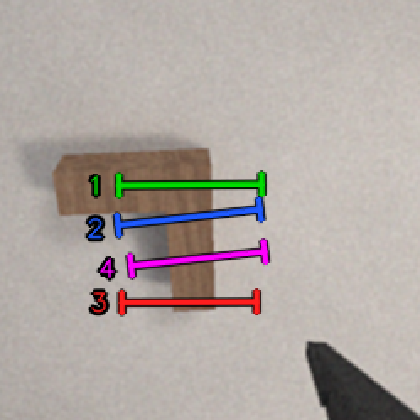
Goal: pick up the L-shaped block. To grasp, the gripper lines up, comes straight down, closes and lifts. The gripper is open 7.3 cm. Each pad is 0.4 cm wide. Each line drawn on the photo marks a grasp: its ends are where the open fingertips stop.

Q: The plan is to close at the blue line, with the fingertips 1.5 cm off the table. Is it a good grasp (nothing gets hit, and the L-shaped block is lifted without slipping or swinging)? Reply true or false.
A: true
